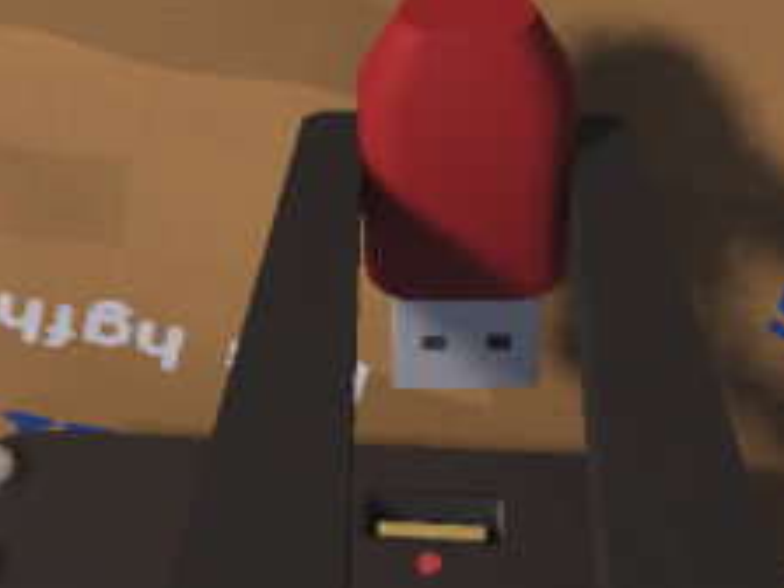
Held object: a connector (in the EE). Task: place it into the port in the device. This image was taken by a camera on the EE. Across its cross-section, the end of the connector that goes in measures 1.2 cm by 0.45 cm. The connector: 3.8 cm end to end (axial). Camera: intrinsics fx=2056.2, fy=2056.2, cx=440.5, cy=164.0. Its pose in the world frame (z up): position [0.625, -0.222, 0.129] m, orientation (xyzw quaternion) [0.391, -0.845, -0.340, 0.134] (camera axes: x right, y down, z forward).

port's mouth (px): (432, 517)
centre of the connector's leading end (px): (465, 369)
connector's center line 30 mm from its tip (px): (466, 94)
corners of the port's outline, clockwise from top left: (365, 491), (502, 498), (501, 542), (361, 536)
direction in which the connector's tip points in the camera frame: [0.01, 0.74, 0.67]
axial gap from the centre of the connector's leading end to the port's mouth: 19 mm
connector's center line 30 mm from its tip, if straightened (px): (478, 99)
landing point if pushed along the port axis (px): (459, 511)
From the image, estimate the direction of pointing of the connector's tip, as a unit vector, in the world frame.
[-0.76, 0.65, 0.02]
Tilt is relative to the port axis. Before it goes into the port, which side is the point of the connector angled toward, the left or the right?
It's angled toward the right.
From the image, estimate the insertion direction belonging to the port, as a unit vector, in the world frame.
[-0.74, 0.67, 0.00]
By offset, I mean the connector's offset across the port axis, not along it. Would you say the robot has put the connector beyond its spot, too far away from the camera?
Yes
